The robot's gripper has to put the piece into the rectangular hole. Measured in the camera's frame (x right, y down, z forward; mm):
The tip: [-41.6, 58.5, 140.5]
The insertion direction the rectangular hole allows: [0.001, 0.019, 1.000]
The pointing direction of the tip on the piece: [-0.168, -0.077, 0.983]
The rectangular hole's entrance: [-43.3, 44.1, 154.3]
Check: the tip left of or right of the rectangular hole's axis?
right
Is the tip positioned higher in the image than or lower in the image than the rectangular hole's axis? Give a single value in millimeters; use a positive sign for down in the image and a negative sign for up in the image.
14.7
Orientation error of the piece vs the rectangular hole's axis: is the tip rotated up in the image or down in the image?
up
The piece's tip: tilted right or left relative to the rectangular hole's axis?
left
